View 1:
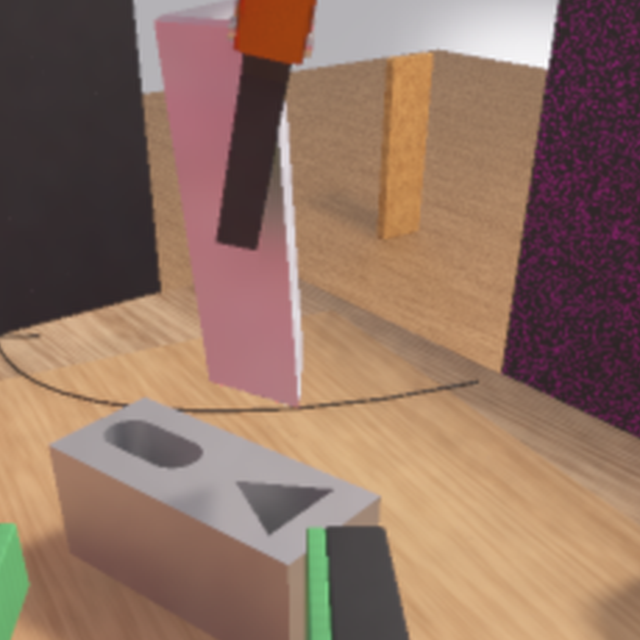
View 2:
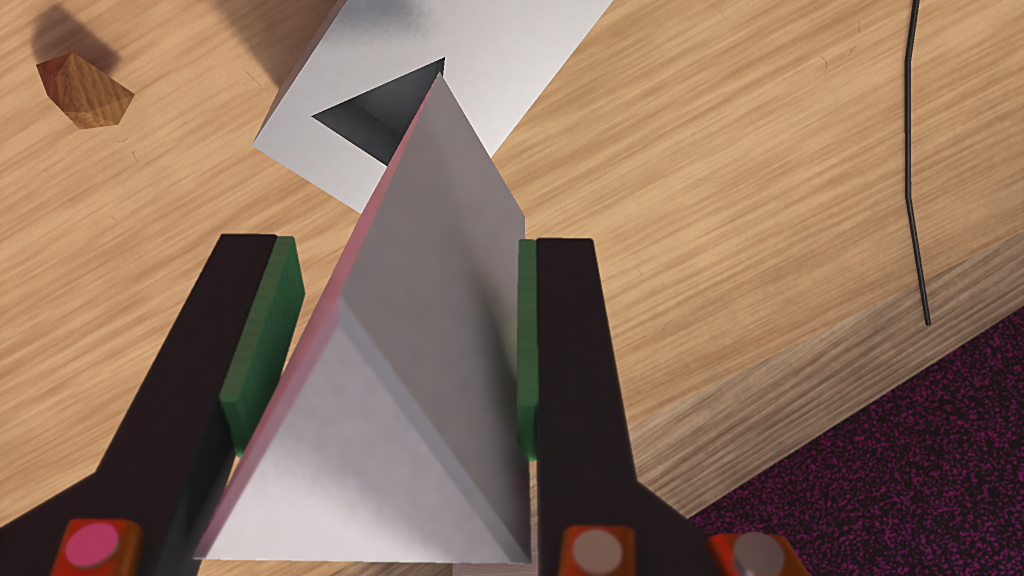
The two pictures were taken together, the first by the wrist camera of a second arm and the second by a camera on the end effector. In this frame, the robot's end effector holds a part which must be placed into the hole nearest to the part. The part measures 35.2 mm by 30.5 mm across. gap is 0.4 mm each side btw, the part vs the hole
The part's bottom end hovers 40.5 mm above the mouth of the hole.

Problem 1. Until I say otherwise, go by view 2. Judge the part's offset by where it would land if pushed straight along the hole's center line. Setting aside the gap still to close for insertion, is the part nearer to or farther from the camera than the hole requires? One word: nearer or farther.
nearer
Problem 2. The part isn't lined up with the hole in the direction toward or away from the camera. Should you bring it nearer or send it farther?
Farther
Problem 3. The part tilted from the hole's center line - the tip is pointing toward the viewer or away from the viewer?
away
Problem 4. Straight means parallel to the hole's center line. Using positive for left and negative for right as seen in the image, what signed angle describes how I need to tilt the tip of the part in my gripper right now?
7°
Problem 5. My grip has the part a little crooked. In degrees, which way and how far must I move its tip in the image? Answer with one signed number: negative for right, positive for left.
7°
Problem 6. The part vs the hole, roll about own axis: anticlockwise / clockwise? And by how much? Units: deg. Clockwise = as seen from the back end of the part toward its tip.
anticlockwise, 37°
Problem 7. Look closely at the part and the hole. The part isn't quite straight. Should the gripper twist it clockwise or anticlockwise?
clockwise
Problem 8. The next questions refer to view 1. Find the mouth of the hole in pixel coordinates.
x=279, y=501
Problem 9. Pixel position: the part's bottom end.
x=270, y=381
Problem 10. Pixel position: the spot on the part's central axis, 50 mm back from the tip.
x=256, y=234
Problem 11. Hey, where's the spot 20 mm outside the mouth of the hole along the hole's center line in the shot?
x=278, y=451
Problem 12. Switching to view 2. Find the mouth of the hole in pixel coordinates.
x=396, y=124
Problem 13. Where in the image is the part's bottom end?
x=442, y=167
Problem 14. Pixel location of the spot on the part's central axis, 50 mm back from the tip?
x=416, y=260
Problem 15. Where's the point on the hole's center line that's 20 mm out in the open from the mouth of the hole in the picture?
x=395, y=150
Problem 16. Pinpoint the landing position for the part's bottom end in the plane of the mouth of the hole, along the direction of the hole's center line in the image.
x=436, y=112
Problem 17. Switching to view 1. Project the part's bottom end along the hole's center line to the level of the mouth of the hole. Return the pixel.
x=272, y=485
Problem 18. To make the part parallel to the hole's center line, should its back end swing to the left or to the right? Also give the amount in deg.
right, 4°
